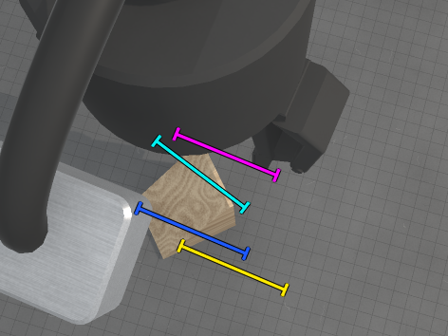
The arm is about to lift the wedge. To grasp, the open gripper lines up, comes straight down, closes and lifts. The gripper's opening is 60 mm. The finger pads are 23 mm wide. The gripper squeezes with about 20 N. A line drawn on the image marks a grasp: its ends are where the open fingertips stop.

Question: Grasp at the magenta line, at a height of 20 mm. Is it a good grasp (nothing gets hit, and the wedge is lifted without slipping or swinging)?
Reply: No.
